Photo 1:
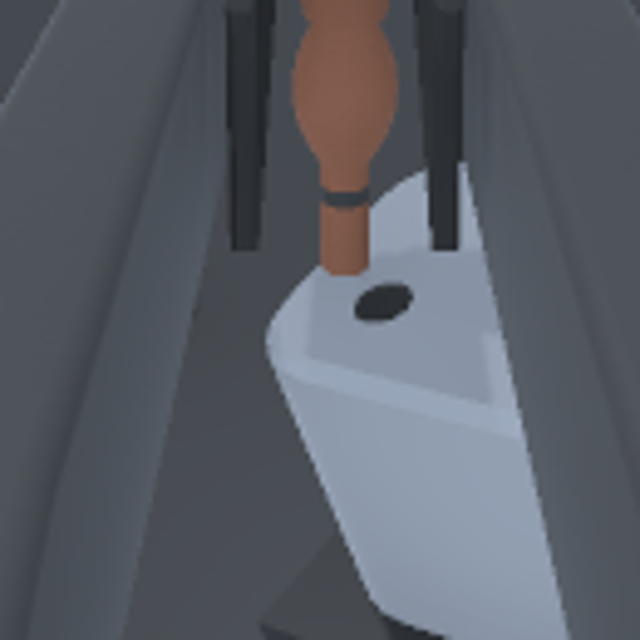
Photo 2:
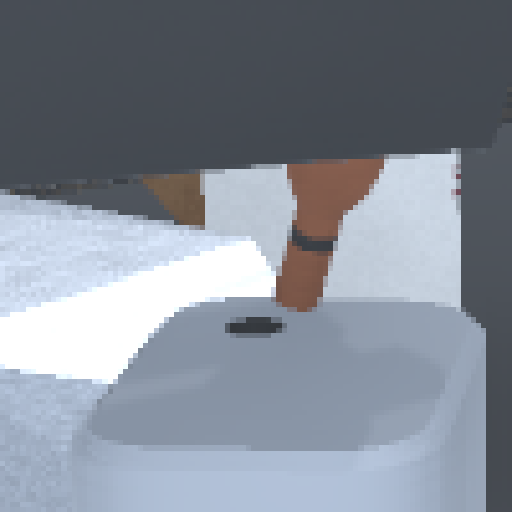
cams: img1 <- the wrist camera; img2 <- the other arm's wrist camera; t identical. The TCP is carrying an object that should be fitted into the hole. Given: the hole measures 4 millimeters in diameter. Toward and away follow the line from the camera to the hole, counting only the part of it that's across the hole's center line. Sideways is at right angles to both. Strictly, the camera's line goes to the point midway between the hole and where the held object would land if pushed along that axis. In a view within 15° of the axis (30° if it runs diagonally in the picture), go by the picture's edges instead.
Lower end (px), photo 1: (344, 265)
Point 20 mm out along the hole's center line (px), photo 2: (247, 78)
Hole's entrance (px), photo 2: (254, 326)
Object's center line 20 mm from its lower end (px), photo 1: (344, 10)
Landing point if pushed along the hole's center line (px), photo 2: (295, 308)
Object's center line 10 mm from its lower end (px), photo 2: (325, 193)
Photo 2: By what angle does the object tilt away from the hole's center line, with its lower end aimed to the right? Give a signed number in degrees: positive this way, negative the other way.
-13
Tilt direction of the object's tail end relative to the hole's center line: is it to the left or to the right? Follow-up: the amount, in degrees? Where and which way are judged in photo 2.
Right, 13°
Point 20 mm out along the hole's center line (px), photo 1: (298, 73)
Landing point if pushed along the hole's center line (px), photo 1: (347, 272)
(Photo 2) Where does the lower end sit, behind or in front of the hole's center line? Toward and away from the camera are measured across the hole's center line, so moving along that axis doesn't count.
Behind
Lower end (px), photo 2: (295, 300)
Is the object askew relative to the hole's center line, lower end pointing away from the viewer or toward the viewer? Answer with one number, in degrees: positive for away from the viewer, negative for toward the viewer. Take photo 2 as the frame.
12
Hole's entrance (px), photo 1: (383, 303)
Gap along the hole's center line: 0.7 mm
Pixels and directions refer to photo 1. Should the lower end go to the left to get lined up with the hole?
No
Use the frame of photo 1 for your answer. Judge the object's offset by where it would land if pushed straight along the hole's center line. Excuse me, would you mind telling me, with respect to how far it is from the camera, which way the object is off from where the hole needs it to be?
Too far from the camera
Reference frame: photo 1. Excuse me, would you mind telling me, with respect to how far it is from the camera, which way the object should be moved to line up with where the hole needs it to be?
Nearer the camera
